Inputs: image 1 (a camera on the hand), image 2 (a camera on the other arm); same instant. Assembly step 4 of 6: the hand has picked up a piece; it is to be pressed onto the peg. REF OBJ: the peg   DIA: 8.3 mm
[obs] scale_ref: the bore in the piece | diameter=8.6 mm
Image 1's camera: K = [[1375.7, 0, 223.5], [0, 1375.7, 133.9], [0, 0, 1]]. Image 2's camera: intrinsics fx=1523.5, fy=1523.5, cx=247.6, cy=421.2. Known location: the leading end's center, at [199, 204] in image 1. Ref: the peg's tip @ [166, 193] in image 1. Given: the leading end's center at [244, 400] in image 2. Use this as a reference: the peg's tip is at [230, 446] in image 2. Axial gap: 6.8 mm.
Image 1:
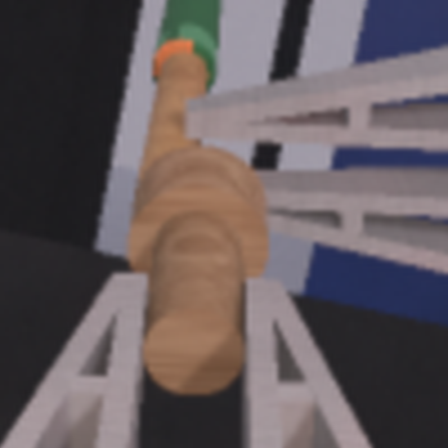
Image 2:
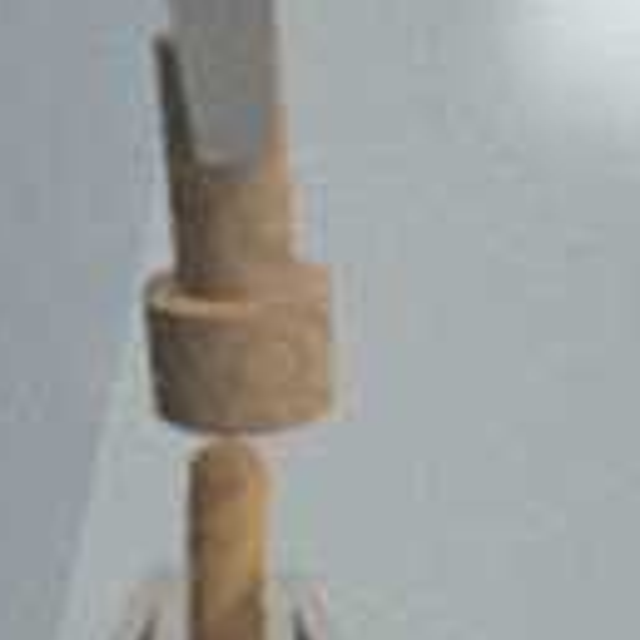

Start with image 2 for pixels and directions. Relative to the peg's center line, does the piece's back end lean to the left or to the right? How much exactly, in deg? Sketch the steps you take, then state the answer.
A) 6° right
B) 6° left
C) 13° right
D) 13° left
Leading end at [244, 400]
20 mm back along its center line: [229, 194]
If it were straight, that would be at [251, 193]
The difference has a component of 22.3 px to the left
At about 11.25 px/mm, that's 22.3 / 11.25 = 2.0 mm
Its back end leans asin(2.0 / 20) = 6° that way, so its leading end points to the right
Final answer: B

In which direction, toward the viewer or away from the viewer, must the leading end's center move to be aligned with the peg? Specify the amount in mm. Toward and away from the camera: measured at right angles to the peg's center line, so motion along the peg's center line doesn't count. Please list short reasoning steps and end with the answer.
Image 2: leading end at [244, 400], peg at [230, 446]
Image 1: leading end at [199, 204], peg at [166, 193]
Let g be the gap along the axis, d the offset away from image 2's camera, and s the offset to the right in image 2
s ≈ 1.3 mm
In image 2 it looks 4.3 mm out along the axis: 0.91 g + 0.41 d = 4.3
In image 1 it looks 4.5 mm across the axis (right is positive): -0.99 d - 0.12 s = 4.5
Solving: g = 6.8 mm, d = -4.7 mm
Final answer: 4.7 mm away

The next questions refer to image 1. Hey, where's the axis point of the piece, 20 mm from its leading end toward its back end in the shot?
[196, 284]

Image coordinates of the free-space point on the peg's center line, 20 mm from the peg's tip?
[157, 254]

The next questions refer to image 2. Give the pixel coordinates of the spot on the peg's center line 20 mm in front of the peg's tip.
[235, 250]

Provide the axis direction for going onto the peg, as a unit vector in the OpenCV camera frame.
[-0.03, 0.92, 0.39]

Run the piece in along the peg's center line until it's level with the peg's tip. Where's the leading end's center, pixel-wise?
[242, 466]

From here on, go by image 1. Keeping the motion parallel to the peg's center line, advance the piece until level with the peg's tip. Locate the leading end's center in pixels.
[201, 185]

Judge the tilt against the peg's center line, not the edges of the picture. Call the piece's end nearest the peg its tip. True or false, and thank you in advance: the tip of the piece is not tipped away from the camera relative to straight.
True

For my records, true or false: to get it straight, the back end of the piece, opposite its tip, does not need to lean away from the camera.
True

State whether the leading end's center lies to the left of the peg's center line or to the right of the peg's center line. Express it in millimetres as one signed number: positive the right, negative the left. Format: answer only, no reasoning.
4.6

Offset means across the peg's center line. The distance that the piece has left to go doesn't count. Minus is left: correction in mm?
-4.6 mm
